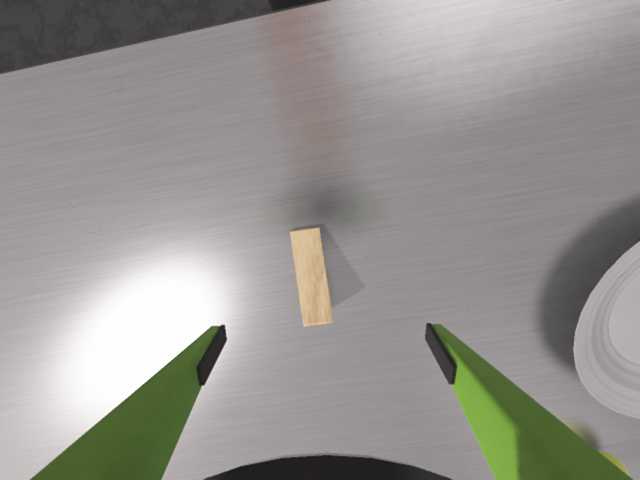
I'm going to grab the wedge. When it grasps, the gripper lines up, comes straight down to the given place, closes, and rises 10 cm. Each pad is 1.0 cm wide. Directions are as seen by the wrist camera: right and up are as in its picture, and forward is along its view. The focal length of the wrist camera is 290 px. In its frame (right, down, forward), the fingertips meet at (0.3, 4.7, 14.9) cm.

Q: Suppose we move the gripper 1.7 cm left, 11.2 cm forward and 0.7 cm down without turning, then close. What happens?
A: It's held firmly, and lifts cleanly.

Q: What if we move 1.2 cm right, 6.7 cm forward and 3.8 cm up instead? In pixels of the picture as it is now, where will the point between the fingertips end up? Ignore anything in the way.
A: (340, 252)

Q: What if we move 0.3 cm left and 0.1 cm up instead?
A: (320, 328)

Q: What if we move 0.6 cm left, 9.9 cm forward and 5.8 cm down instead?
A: (315, 362)

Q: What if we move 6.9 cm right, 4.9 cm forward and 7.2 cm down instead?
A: (425, 413)

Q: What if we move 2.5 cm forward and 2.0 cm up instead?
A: (324, 284)

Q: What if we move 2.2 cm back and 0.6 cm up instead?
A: (326, 333)

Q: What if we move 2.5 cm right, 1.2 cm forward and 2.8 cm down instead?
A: (369, 375)
